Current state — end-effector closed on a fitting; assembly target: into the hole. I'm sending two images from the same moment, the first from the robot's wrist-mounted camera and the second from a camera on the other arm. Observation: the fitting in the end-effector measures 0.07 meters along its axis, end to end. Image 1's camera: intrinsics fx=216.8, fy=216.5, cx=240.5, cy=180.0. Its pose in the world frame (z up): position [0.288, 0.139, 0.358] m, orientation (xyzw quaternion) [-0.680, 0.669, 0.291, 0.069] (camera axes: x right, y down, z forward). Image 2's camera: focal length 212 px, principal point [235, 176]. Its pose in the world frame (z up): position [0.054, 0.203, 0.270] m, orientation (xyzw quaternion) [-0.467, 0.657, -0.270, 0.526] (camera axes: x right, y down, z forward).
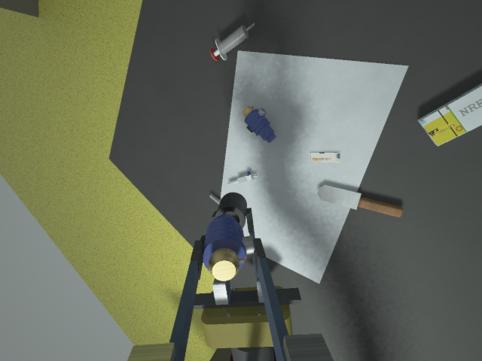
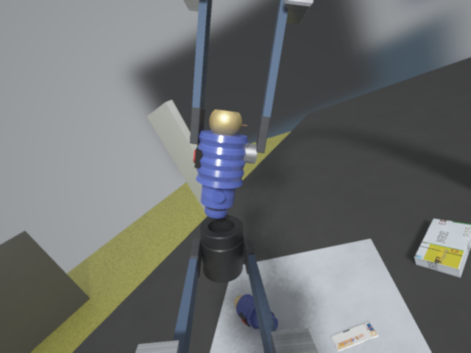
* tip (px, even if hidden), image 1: [224, 222]
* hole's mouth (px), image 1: [229, 220]
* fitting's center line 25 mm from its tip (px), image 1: [224, 235]
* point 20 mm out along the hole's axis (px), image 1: [227, 231]
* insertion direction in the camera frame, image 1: [0.07, -0.31, 0.95]
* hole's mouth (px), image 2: [221, 225]
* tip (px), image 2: [216, 212]
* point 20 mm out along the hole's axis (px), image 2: [220, 199]
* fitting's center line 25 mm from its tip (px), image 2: [219, 180]
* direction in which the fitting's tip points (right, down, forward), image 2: [-0.12, 0.95, 0.28]
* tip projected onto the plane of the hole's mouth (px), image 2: [216, 223]
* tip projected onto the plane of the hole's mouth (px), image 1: [225, 217]

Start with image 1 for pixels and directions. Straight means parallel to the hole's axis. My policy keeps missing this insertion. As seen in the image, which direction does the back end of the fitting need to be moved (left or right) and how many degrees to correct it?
Left, 7 degrees

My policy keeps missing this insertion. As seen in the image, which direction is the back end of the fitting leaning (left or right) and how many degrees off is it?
Right, 7 degrees

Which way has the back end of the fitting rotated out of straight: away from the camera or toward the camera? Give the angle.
Toward the camera, 5°

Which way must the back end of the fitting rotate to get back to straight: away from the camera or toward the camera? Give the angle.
Away from the camera, 5°

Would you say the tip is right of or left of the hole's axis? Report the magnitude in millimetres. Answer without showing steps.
4.4 mm left

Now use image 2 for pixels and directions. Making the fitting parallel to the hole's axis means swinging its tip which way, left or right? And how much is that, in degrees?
8° right

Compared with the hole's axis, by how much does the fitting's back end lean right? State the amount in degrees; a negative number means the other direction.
8
